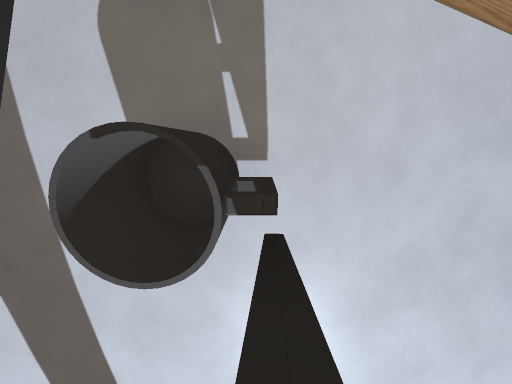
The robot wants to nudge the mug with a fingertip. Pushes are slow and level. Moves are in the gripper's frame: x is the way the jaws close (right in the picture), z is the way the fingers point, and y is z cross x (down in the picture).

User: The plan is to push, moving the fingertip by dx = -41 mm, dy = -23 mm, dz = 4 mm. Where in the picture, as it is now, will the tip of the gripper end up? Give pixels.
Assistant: [212, 208]

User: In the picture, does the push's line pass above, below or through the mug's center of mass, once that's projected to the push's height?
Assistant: Through it

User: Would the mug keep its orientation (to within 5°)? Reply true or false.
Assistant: true

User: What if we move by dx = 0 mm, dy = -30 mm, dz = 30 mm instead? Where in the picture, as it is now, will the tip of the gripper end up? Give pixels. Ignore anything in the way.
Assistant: [272, 186]

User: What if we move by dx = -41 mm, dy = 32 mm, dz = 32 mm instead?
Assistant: [222, 252]

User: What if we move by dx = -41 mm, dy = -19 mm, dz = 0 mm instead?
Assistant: [210, 216]

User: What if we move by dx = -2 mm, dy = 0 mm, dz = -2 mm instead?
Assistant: [270, 244]

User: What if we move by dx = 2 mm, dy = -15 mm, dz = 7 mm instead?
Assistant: [277, 217]

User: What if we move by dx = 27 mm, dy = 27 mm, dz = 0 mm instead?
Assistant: [310, 275]
